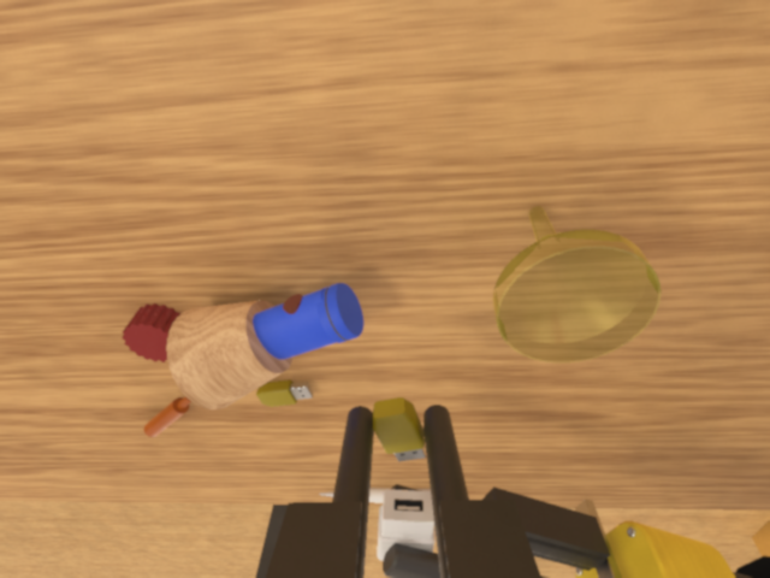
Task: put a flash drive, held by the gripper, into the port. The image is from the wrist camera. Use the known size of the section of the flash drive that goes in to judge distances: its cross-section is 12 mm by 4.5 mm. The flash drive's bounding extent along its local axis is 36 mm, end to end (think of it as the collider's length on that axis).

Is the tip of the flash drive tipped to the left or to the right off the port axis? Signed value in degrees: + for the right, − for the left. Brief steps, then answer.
Tip at (411, 455)
30 mm back along its center line: (393, 416)
If it were straight, that would be at (417, 406)
The difference has a component of 22.2 px to the left
At about 2.59 px/mm, that's 22.2 / 2.59 = 8.6 mm
Its rear end leans asin(8.6 / 30) = 17° that way, so its tip points to the right
=> 17

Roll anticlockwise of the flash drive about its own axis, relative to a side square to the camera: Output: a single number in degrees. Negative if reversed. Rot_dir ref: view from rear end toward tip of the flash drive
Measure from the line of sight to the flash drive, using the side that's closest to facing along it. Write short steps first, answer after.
Across its tip, its midline runs from (398, 457) to (425, 453)
Square to the camera, that would run from (399, 461) to (424, 448)
So it's rolled about 20° clockwise
=> -20

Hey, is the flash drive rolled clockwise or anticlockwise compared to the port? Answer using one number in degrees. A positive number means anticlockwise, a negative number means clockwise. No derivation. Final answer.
1

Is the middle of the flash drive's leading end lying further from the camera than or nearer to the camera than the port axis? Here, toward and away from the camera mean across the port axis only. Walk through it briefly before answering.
Tip at (411, 455), port at (408, 505)
Gap along the axis ≈ 20.9 mm
Pushed straight in, it lands at (408, 484)
Its miss has a component of 20.2 px further from the camera
Scale that way ≈ 2.05 px/mm
Offset = 20.2 / 2.05 = 9.9 mm
=> further

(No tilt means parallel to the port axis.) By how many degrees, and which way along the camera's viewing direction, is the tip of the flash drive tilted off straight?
11° away from the camera

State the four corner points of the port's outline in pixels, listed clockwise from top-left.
(394, 499), (422, 500), (423, 511), (394, 509)

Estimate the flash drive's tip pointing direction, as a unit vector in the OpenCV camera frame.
[0.27, 0.72, 0.64]

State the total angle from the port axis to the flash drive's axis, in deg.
20°
